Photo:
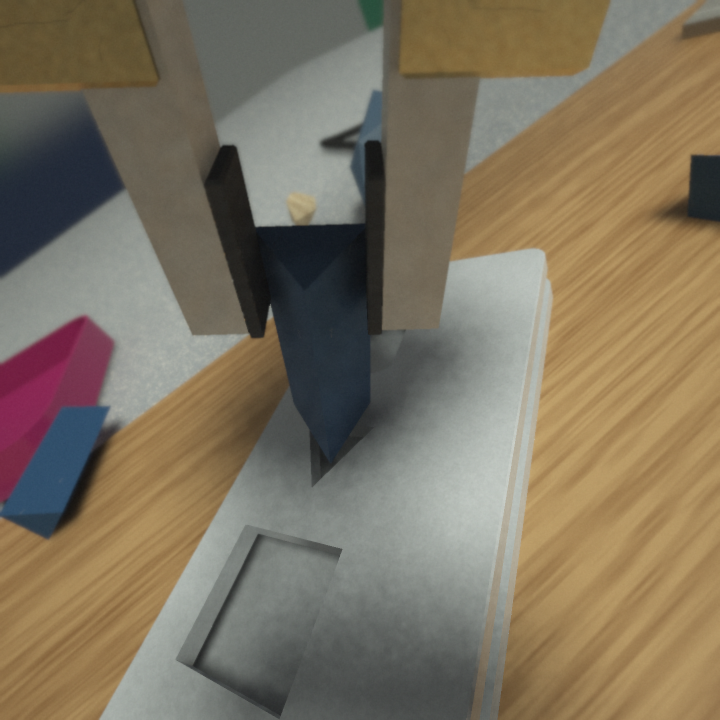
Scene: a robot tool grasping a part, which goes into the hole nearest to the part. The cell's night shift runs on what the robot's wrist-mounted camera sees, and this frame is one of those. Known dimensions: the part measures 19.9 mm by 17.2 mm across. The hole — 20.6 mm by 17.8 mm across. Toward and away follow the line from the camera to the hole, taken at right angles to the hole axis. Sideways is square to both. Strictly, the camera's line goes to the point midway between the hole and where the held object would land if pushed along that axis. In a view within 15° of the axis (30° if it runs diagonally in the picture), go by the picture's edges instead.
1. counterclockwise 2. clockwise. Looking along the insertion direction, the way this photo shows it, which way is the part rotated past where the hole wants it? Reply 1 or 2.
1
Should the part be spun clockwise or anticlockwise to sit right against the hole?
clockwise
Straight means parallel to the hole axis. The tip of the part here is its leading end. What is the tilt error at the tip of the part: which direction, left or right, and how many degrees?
Left, 16°
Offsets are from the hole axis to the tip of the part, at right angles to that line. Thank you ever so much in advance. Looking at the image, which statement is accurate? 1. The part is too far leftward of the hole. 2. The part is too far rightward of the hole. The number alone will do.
2
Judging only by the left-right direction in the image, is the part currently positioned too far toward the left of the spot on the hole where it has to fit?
No
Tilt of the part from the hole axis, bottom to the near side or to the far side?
Far side
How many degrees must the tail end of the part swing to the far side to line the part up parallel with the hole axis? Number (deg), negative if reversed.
19
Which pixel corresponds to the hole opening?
(331, 444)
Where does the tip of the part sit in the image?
(331, 422)
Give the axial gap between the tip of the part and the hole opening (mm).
3
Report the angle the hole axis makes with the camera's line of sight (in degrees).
46
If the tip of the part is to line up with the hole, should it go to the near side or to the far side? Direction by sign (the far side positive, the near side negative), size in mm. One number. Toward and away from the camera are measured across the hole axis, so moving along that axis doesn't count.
-3
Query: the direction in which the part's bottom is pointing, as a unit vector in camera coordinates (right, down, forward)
[0.02, 0.65, 0.76]
